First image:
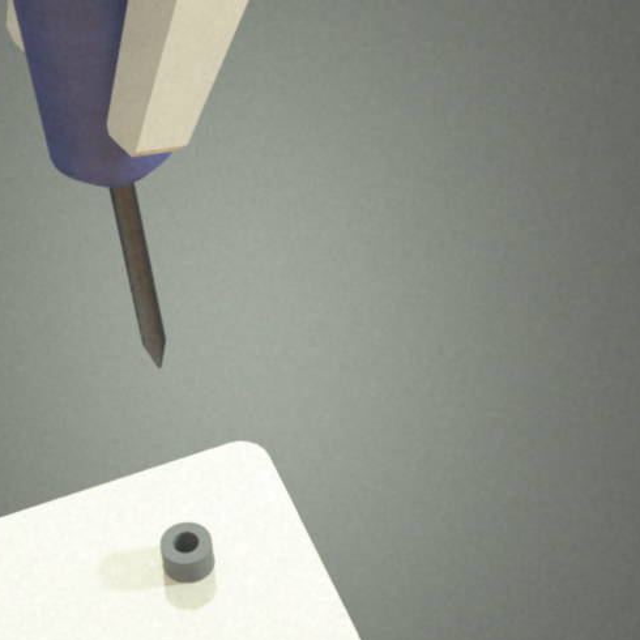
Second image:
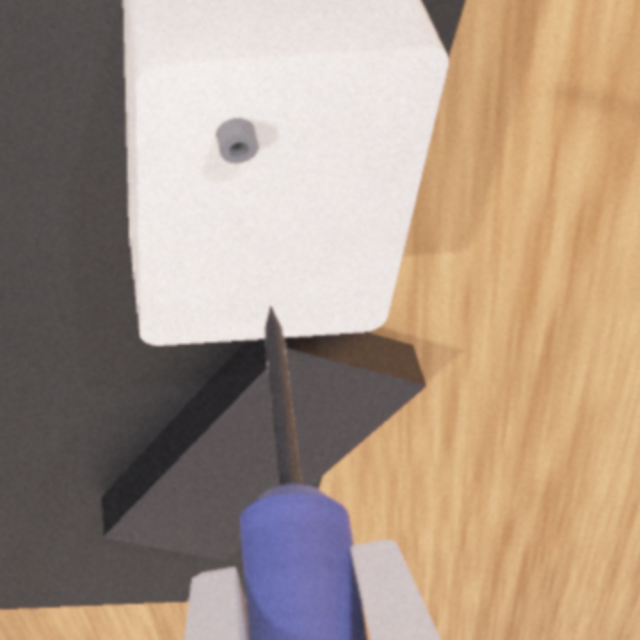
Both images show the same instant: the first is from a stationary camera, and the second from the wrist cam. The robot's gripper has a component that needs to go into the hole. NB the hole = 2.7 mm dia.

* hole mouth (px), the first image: (185, 542)
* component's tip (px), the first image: (159, 367)
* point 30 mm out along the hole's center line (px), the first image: (156, 344)
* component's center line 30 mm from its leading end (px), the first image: (104, 103)
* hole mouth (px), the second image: (239, 149)
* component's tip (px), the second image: (270, 305)
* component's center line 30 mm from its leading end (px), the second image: (298, 559)
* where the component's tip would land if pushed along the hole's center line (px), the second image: (235, 149)
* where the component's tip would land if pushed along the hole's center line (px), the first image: (185, 538)

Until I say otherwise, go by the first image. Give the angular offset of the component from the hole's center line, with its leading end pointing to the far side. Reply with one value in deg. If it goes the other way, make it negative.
-4

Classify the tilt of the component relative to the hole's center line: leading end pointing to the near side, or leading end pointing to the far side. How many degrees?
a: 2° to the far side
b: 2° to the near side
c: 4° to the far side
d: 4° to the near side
d

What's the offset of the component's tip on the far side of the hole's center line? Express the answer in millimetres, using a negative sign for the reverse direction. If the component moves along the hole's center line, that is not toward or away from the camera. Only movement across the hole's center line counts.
0

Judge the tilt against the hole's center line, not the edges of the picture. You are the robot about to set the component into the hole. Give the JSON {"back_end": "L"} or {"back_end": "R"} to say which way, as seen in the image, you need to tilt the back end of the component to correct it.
{"back_end": "R"}

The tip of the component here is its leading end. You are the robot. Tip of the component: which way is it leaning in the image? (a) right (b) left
a
